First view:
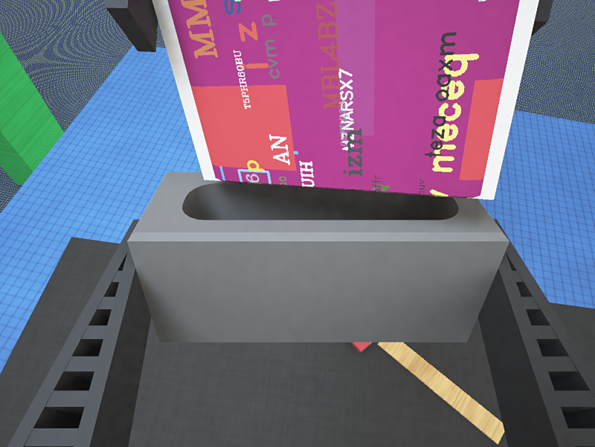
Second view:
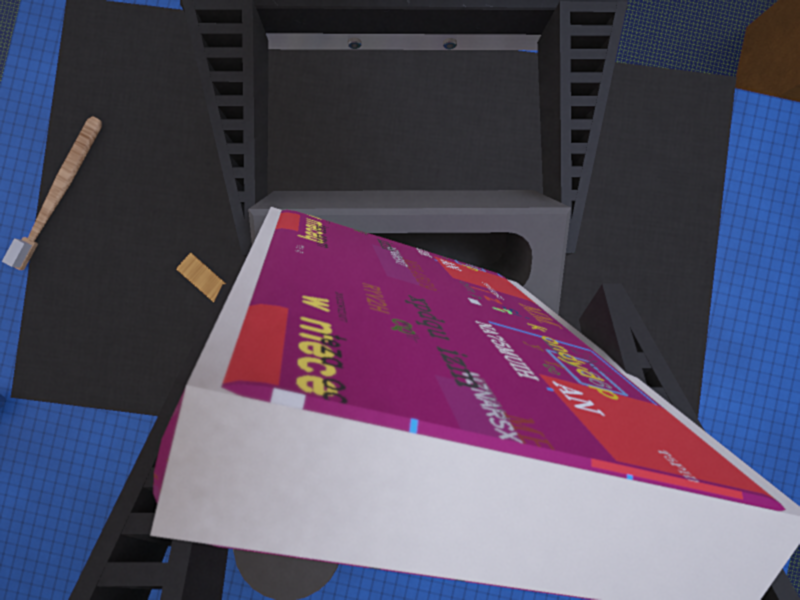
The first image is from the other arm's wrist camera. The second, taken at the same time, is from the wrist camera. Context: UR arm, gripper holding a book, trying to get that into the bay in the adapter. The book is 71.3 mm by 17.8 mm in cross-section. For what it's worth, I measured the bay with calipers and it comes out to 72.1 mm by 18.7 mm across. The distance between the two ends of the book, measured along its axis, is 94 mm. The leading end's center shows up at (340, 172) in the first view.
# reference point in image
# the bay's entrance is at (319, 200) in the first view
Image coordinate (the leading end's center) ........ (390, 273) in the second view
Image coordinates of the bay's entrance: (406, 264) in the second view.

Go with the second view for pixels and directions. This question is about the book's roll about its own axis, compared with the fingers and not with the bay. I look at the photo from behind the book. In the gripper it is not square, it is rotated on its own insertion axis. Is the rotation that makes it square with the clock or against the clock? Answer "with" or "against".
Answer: against
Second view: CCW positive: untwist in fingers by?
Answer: +19°
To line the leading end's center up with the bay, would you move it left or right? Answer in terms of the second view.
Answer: right
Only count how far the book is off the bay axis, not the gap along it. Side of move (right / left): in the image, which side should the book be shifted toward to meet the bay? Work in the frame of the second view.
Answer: Right
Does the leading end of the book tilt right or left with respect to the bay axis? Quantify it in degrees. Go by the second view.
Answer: left, 7 degrees
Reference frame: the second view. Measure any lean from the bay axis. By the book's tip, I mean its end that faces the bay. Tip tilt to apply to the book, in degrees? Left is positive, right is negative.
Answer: -7°
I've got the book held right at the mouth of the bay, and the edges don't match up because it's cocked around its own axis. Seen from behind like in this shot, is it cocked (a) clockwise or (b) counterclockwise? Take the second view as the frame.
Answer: a
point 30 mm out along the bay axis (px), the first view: (325, 83)
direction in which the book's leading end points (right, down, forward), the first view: [0.12, 0.80, 0.59]
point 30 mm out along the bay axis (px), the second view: (413, 299)
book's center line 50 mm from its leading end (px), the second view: (429, 350)
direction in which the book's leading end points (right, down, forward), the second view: [-0.15, -0.34, 0.93]
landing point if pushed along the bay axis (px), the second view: (389, 265)
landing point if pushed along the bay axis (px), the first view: (338, 200)
